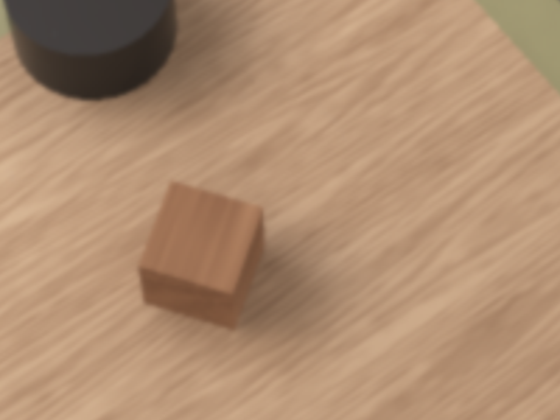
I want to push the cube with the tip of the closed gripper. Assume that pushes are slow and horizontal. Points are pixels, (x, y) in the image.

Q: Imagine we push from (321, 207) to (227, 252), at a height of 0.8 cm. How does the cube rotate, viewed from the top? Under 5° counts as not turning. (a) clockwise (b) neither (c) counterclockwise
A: b
